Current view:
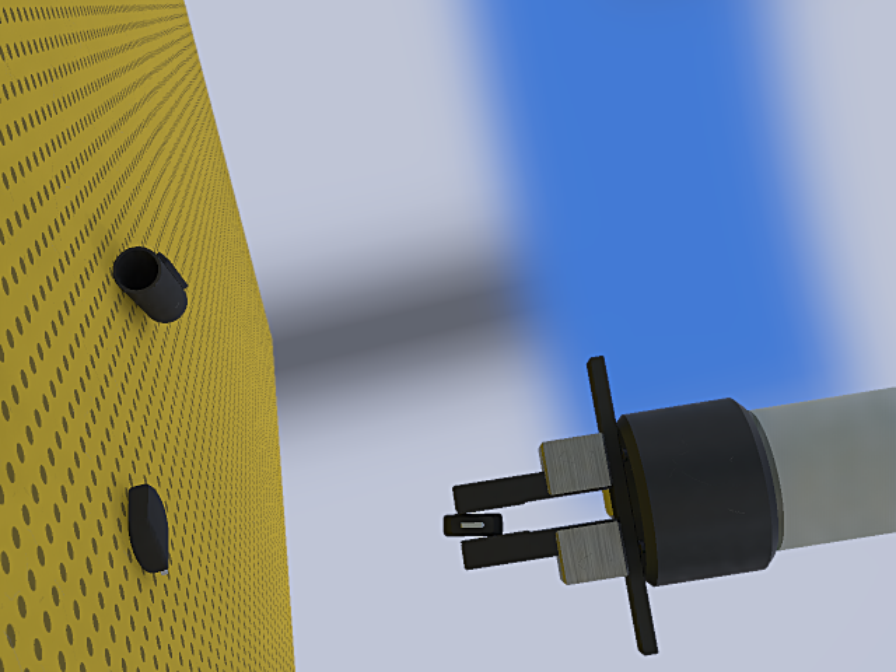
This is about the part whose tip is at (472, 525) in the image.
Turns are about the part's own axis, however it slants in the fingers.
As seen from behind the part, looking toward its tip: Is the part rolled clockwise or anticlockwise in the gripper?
anticlockwise
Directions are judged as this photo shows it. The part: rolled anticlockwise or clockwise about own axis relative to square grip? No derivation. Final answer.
clockwise
